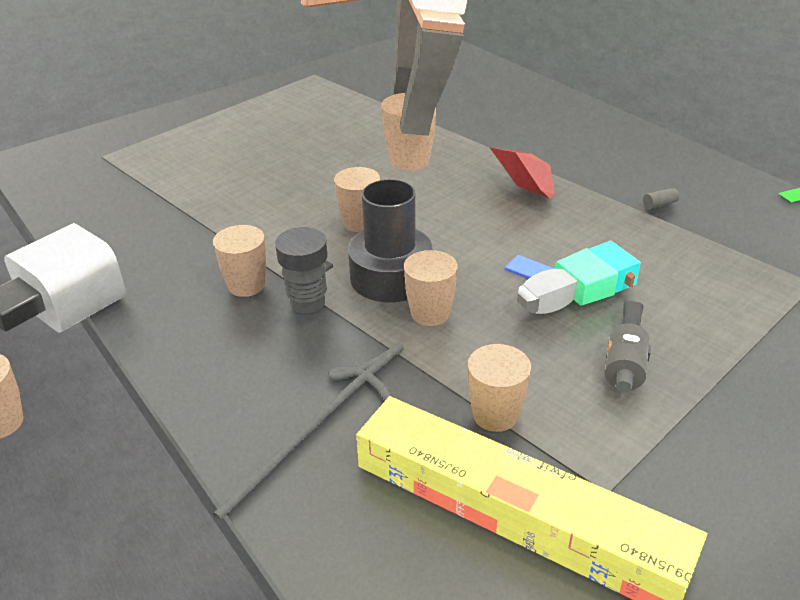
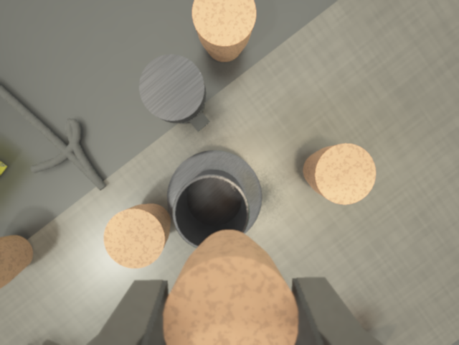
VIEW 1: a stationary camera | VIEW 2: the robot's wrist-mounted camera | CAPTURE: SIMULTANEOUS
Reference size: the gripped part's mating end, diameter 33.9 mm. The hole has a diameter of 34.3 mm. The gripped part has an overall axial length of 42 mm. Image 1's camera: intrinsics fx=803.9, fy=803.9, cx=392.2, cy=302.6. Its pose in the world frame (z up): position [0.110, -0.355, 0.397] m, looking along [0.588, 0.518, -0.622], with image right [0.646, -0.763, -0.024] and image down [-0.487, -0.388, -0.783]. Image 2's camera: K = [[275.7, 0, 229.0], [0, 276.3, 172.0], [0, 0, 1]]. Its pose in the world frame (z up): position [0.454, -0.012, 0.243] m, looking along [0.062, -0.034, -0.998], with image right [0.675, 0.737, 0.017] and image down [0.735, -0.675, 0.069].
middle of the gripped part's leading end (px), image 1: [409, 161]
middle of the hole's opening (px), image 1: [388, 192]
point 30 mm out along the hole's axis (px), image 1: [387, 153]
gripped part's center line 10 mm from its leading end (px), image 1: [409, 147]
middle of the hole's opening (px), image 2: [211, 213]
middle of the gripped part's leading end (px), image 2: [228, 261]
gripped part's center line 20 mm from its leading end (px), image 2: [229, 284]
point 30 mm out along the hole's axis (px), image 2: [207, 231]
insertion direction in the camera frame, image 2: [-0.02, -0.07, 1.00]
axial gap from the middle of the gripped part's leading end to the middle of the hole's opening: 0.018 m
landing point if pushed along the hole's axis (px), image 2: [228, 246]
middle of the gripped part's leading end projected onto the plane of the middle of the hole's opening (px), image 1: [409, 184]
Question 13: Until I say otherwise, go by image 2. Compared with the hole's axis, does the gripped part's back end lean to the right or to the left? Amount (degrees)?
0 degrees
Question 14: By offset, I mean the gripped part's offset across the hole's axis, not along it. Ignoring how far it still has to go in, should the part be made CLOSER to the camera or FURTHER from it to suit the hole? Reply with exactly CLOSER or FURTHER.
CLOSER
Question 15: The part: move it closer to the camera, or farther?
Closer
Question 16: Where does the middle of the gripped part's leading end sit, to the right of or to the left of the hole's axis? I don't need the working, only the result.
right
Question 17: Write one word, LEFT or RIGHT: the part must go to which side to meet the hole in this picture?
LEFT
